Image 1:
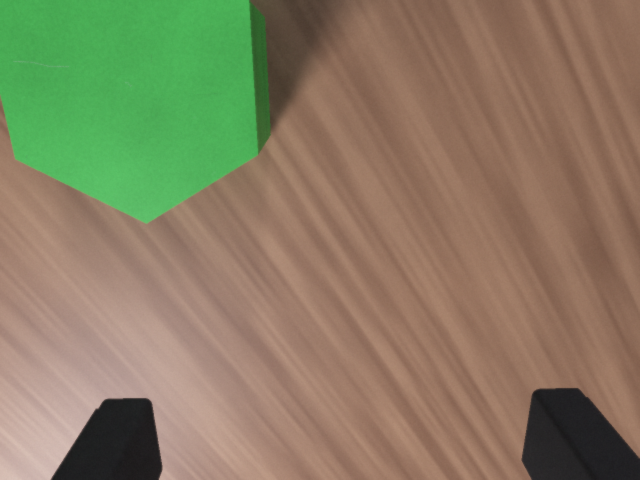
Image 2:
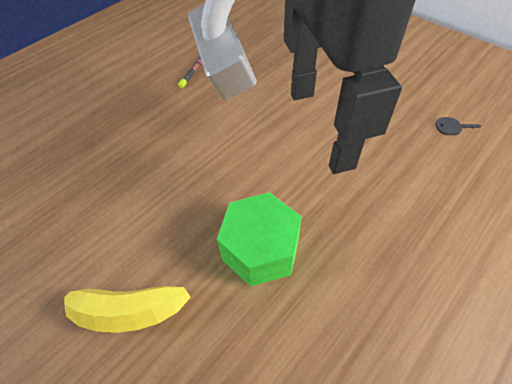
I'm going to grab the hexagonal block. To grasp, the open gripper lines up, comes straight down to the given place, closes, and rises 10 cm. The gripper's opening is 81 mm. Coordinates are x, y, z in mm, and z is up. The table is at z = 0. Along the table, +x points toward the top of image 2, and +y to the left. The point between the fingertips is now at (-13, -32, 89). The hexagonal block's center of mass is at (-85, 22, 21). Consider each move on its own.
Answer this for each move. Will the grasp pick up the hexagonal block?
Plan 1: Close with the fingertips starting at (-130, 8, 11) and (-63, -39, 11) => No
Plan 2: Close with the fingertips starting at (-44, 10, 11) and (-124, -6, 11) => Yes
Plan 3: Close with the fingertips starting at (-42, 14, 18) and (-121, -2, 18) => Yes
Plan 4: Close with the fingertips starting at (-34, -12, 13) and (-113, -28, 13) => No
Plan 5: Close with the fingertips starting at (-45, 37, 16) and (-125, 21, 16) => Yes
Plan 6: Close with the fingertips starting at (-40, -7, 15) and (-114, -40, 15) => No
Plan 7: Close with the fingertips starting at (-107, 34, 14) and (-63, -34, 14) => No
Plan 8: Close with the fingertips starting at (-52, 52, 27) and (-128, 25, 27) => Yes
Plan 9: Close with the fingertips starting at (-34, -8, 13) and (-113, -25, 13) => No
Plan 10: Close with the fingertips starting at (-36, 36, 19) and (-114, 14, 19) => No
